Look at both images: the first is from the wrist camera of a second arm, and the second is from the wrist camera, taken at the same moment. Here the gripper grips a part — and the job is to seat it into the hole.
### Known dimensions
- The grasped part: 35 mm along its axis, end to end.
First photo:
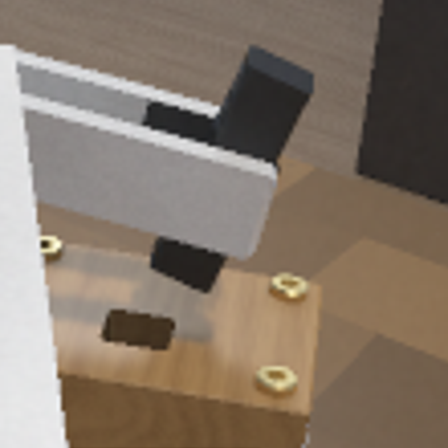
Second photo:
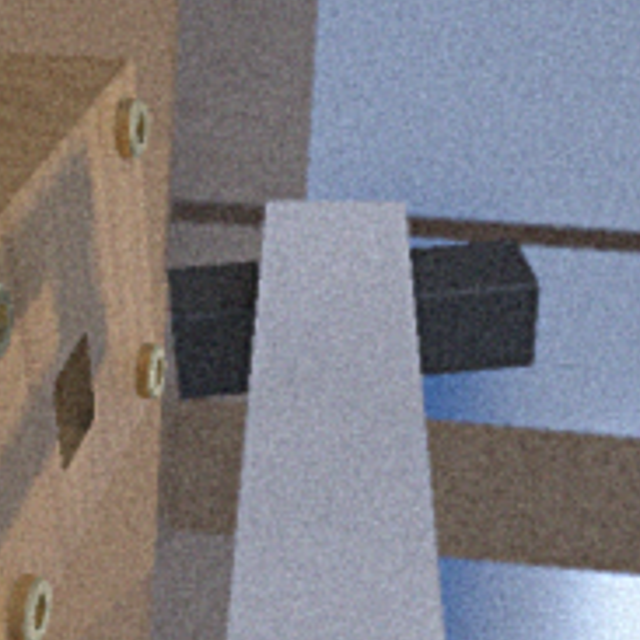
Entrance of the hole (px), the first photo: (138, 329)
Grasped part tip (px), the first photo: (181, 267)
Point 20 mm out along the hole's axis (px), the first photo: (152, 209)
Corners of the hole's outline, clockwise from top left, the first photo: (109, 307), (177, 318), (168, 352), (98, 340)
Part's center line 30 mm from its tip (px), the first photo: (266, 98)
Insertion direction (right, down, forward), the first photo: [-0.04, 0.85, 0.52]
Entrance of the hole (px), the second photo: (75, 401)
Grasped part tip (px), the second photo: (172, 333)
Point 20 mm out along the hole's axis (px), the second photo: (278, 419)
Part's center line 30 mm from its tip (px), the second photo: (474, 306)
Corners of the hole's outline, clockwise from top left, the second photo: (86, 327), (96, 416), (63, 477), (51, 384)
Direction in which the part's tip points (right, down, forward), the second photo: [-0.99, 0.09, -0.13]
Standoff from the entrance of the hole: 8.8 mm
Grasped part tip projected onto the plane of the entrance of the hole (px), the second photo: (85, 326)
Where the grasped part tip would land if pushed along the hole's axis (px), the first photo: (175, 317)
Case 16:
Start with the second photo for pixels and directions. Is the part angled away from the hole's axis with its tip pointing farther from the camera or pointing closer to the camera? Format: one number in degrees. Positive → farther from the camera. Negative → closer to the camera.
-14
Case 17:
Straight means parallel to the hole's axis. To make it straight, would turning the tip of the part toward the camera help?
No
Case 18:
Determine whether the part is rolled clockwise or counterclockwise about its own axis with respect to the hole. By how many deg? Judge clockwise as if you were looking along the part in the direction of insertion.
Counterclockwise, 2°
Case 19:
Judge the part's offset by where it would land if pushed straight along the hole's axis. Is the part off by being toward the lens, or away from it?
Away from the lens, 1.1 mm.
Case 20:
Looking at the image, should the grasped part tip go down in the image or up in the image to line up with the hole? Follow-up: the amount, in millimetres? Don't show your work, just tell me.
Down, 7.3 mm
